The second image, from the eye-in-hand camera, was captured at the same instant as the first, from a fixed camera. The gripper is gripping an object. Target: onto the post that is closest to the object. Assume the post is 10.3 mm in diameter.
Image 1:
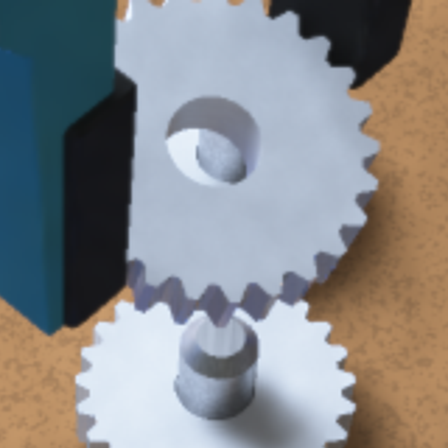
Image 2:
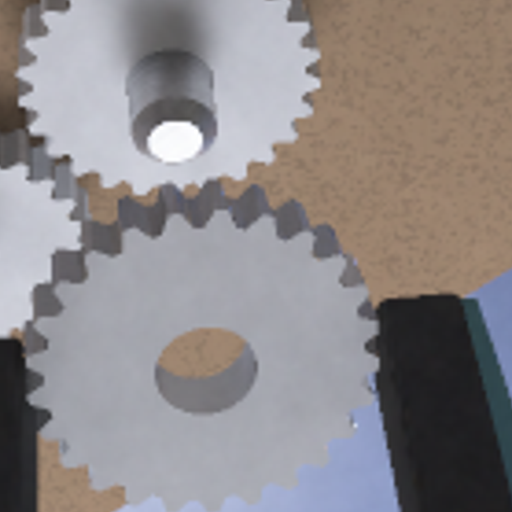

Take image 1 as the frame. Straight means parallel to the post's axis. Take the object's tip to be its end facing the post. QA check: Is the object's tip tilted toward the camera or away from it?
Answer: The tip is tilted 13° away from the camera.
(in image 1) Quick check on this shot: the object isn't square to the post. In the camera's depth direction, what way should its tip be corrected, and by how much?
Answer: Toward the camera, 13°
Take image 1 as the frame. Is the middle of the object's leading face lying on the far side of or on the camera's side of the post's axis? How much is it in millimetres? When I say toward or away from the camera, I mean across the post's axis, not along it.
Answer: far side, 3 mm
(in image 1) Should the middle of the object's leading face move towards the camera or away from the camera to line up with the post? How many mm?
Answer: towards, 3 mm
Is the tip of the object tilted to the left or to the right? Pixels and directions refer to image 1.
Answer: The tip is tilted to the left.
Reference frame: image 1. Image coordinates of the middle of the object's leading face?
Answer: [201, 172]
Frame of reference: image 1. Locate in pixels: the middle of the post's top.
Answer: [220, 336]
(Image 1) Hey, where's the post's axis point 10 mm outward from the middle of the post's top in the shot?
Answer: [226, 287]
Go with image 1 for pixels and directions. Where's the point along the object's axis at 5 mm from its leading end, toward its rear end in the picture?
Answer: [210, 150]
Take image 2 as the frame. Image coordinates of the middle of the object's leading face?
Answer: [198, 336]
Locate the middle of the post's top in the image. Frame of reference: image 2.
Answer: [175, 141]
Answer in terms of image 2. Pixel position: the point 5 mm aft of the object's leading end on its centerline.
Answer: [203, 360]
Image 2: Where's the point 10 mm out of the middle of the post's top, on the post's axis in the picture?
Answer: [181, 198]
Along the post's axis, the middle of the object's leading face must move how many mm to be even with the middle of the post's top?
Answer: 27 mm
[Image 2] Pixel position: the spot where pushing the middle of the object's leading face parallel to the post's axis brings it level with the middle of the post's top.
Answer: [181, 173]
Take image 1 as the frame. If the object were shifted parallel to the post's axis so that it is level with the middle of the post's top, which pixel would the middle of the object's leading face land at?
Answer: [189, 315]
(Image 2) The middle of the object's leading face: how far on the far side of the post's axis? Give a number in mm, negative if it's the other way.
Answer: +5
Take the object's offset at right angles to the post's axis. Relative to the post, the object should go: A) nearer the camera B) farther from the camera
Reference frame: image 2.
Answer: A
